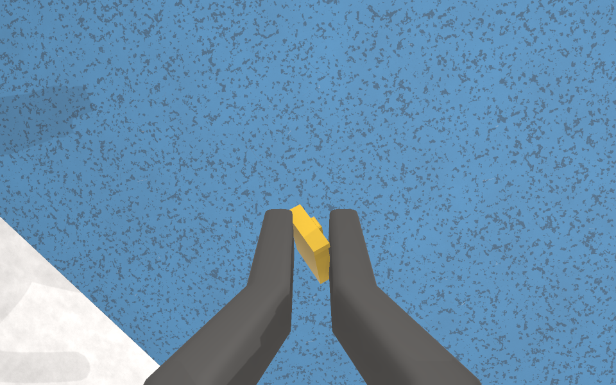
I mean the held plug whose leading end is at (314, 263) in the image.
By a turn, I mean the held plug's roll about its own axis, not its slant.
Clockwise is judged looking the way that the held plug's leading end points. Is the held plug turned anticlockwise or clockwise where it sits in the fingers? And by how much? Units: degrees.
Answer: 30° anticlockwise
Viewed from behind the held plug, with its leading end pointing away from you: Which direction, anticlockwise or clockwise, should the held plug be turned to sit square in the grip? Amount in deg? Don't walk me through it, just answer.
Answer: 30° clockwise
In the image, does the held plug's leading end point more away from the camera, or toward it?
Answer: Away
